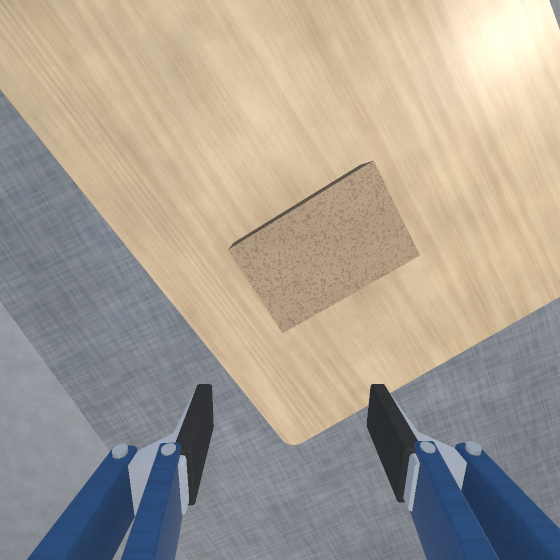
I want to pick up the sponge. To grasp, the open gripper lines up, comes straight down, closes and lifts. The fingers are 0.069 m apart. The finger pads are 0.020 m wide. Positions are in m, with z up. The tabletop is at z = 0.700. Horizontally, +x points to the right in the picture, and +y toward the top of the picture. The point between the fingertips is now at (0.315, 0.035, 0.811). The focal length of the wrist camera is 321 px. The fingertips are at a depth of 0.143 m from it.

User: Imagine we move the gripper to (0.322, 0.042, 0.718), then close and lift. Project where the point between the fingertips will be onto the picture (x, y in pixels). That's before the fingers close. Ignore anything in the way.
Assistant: (292, 314)

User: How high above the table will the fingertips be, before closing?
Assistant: 0.018 m

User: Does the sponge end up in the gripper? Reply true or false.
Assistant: false
